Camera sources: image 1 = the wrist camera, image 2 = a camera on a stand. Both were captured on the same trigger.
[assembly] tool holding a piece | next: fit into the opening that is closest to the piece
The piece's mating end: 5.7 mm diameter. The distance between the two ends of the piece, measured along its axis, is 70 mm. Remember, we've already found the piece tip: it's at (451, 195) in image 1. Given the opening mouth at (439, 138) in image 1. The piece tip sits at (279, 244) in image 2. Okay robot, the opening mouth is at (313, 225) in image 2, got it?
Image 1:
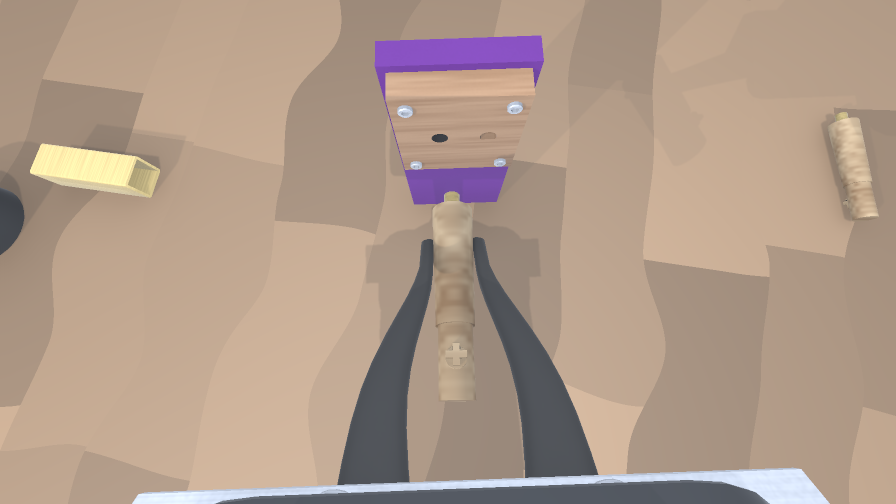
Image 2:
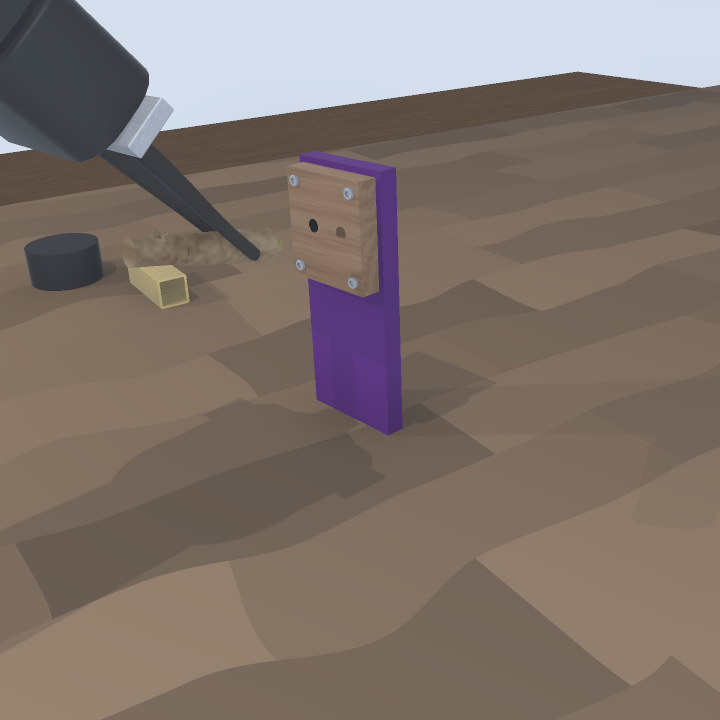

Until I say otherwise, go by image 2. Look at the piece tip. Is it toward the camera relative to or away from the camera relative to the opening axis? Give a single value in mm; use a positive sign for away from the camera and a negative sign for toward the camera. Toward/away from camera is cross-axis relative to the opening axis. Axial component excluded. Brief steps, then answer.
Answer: Image 2: tip at (279, 244), opening at (313, 225)
Image 1: tip at (451, 195), opening at (439, 138)
Let g be the gap along the axis, d the offset away from image 2's camera, and s the offset downward in image 2
s ≈ 3.4 mm
In image 2 it looks 16.0 mm out along the axis: 0.8 g + 0.6 d = 16.0
In image 1 it looks 3.8 mm across the axis (right is positive): -0.92 d + 0.38 s = 3.8
Solving: g = 22.0 mm, d = -2.7 mm
Answer: -2.7
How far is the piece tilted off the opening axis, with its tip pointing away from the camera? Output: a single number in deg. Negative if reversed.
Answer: 4
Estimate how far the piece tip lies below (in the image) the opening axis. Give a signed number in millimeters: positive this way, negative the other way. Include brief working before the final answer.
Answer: Tip at (279, 244), opening at (313, 225)
Gap along the axis ≈ 22.0 mm
Pushed straight in, it lands at (319, 231)
Its miss has a component of 7.7 px down in the image
Scale that way ≈ 2.29 px/mm
Offset = 7.7 / 2.29 = 3.4 mm
Answer: 3.4
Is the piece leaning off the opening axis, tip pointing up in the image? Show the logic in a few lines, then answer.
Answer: Tip at (279, 244)
50 mm back along its center line: (176, 250)
If it were straight, that would be at (178, 275)
The difference has a component of 24.3 px up in the image
At about 2.61 px/mm, that's 24.3 / 2.61 = 9.3 mm
Its back end leans asin(9.3 / 50) = 11° that way, so its tip points down in the image
Answer: No
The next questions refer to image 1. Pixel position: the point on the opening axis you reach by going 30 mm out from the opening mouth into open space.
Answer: (442, 214)
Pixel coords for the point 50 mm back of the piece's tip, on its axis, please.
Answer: (455, 331)
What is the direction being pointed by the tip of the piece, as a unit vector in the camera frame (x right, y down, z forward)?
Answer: [-0.02, -0.91, 0.41]
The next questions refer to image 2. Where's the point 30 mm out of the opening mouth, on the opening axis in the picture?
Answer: (258, 241)
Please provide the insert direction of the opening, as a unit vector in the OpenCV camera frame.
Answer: [0.73, -0.31, 0.60]
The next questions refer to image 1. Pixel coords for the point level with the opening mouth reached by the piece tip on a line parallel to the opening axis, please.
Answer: (449, 140)
